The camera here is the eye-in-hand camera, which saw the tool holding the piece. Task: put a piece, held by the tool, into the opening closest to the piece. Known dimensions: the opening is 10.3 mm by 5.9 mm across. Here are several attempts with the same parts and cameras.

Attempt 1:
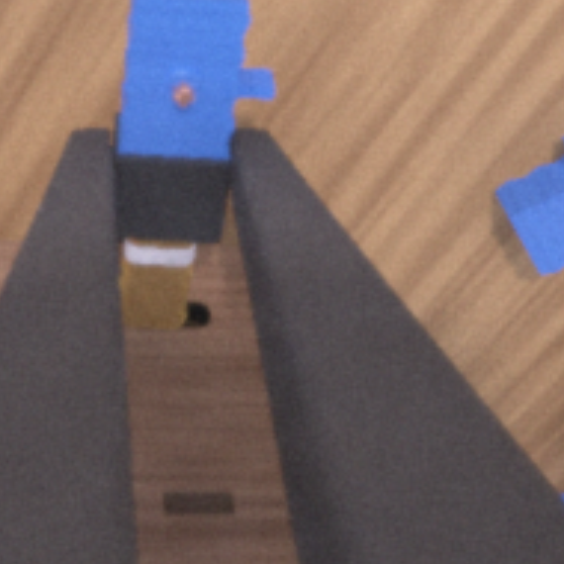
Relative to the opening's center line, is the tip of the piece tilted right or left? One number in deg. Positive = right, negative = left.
-2
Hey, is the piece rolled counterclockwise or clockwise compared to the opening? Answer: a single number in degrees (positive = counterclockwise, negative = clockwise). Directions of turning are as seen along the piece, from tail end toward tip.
-2
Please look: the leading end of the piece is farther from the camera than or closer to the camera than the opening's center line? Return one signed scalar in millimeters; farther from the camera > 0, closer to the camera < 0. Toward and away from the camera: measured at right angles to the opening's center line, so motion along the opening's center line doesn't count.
-4.2
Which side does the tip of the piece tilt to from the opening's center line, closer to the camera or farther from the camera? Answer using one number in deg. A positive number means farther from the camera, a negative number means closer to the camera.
2
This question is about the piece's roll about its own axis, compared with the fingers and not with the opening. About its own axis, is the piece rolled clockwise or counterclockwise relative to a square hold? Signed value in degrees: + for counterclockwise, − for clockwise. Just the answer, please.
-2
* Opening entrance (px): [177, 313]
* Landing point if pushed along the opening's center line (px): [149, 330]
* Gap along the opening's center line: 3.0 mm

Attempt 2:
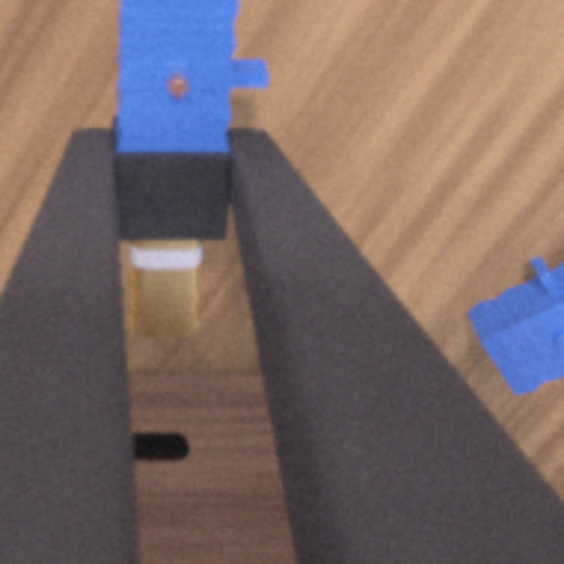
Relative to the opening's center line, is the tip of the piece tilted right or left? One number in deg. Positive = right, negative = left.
0
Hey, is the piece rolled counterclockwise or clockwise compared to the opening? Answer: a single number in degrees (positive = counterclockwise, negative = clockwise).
0
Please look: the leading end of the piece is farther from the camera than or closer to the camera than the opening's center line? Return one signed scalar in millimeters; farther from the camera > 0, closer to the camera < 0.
0.0
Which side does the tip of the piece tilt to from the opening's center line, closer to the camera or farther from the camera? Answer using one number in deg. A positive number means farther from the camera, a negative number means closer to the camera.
0
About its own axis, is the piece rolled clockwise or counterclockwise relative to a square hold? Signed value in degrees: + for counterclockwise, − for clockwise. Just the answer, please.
0
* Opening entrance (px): [156, 446]
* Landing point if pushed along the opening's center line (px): [156, 446]
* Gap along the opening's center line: 24.4 mm

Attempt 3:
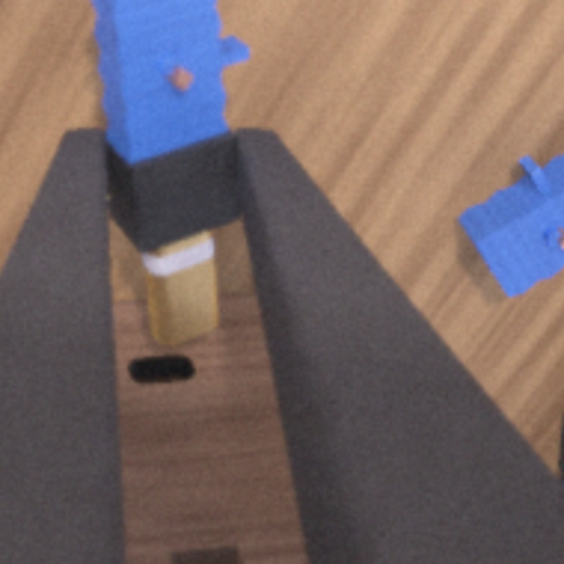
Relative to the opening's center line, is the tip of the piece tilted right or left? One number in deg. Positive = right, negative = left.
7
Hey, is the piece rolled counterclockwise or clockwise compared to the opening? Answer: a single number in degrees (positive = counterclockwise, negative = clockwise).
17
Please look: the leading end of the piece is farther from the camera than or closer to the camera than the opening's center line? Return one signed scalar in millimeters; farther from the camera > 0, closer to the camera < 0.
-2.7
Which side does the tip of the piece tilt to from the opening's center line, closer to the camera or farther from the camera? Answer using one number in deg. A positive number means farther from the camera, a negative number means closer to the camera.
0
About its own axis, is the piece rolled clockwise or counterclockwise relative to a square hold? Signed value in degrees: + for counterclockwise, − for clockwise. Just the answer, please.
22
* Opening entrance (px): [161, 369]
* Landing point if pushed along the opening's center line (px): [182, 383]
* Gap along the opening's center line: 10.6 mm
